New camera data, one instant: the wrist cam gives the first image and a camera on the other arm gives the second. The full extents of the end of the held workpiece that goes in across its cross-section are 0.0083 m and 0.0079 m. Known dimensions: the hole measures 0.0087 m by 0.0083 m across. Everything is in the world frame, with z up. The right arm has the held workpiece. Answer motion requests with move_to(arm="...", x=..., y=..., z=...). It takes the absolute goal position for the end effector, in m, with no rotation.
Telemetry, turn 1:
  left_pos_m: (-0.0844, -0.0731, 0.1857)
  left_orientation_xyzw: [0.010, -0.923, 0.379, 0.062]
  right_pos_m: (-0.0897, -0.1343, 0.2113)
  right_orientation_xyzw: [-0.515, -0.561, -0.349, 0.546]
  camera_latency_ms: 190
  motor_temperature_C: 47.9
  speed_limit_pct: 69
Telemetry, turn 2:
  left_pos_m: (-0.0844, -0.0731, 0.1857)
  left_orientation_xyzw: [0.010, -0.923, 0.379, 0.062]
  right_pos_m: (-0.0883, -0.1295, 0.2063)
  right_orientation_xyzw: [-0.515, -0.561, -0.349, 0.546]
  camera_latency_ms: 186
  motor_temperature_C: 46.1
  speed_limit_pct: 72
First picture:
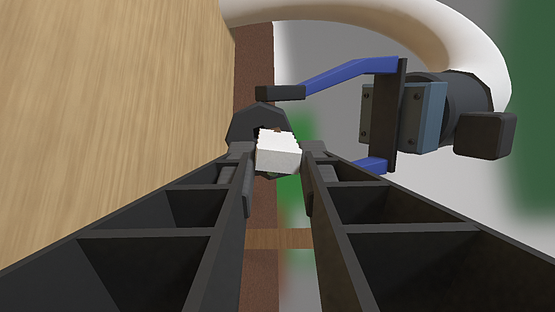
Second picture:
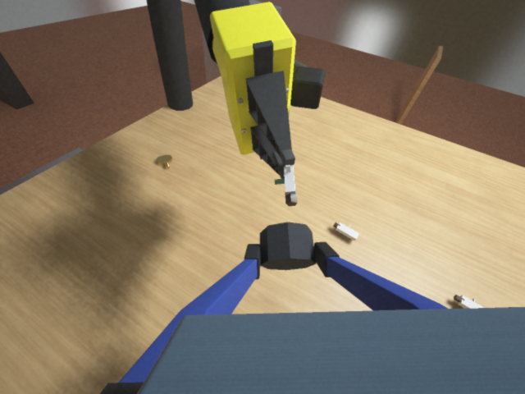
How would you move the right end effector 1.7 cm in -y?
move_to(arm="right", x=-0.0883, y=-0.1465, z=0.2063)
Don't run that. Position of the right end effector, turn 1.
(-0.0897, -0.1343, 0.2113)
